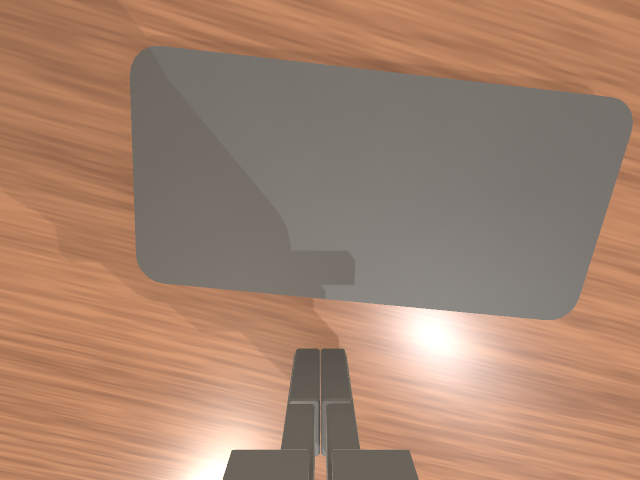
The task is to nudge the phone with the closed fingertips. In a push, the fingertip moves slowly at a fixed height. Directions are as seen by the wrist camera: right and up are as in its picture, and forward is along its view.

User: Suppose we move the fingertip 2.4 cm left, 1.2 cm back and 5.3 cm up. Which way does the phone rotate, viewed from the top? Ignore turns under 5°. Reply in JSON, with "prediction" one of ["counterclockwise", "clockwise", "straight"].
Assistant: {"prediction": "clockwise"}
